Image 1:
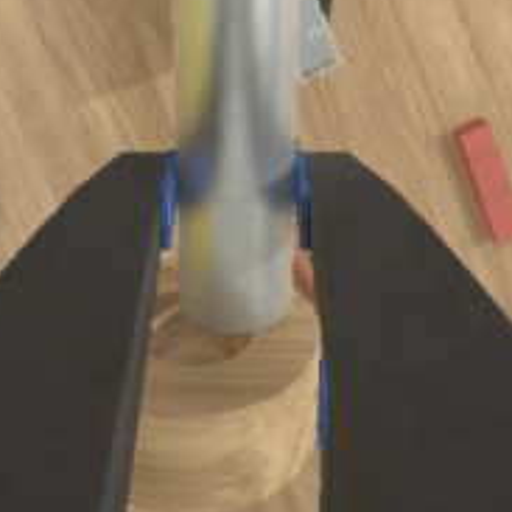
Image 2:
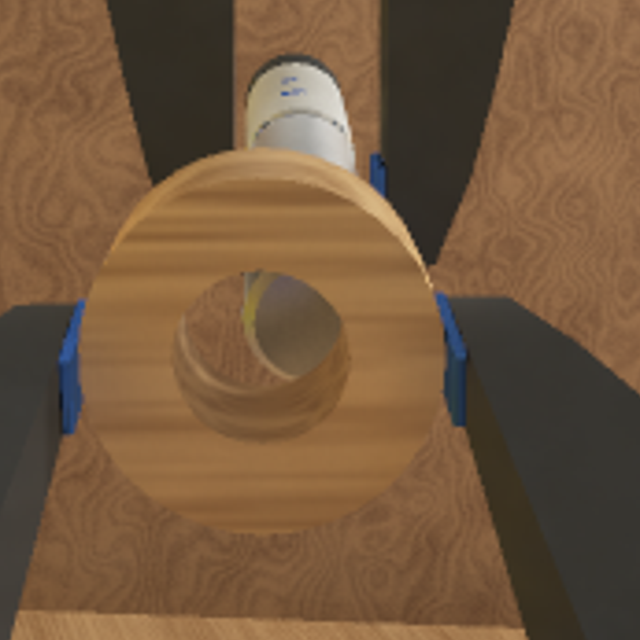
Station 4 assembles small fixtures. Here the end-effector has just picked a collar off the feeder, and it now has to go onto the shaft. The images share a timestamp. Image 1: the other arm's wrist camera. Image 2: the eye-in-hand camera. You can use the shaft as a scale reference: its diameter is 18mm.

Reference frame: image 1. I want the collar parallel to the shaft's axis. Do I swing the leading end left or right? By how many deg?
Left, 1.4 deg
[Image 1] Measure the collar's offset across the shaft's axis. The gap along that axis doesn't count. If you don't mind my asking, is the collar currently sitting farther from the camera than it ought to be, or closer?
closer
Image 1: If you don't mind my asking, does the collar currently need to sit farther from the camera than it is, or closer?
farther
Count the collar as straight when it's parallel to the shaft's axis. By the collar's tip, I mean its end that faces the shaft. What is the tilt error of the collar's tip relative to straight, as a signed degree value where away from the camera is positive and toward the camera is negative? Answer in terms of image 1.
+6.3°
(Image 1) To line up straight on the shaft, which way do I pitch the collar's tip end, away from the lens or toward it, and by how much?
Toward the lens, 6.3°
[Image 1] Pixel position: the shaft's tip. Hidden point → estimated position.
(235,299)
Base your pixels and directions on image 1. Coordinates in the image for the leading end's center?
(194,325)
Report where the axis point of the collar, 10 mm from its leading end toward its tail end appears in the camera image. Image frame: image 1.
(193,382)
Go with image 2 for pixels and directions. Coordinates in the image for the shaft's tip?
(316,323)
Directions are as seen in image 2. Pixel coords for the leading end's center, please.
(263,308)
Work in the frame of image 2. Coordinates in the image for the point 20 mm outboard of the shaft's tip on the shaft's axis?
(324,409)
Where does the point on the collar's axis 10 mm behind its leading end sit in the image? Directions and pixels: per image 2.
(262,338)
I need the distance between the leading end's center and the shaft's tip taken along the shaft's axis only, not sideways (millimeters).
2.3 mm
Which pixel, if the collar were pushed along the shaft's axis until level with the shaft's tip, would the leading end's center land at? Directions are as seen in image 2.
(263,300)
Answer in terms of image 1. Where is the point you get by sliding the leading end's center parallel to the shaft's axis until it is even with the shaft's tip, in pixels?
(194,313)
